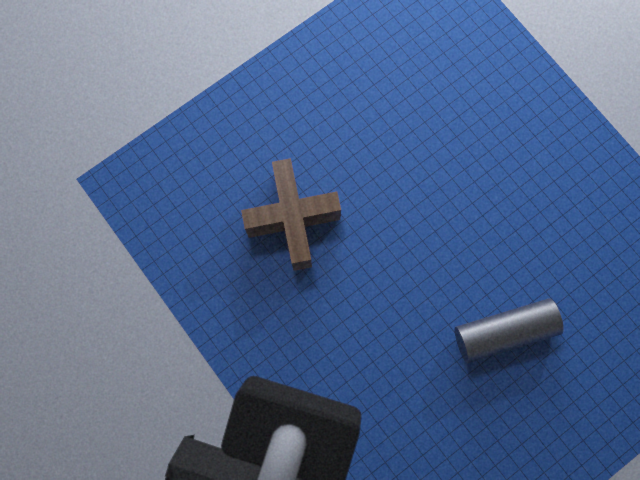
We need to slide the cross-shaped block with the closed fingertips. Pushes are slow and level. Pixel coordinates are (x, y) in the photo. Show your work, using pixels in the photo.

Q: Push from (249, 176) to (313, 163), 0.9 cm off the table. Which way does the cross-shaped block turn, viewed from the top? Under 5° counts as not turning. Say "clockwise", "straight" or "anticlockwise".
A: Center of mass: (292, 215)
Looking along the push, its line passes 4.1 cm left of the center of mass.
Pushing on the left turns it clockwise.
Answer: clockwise
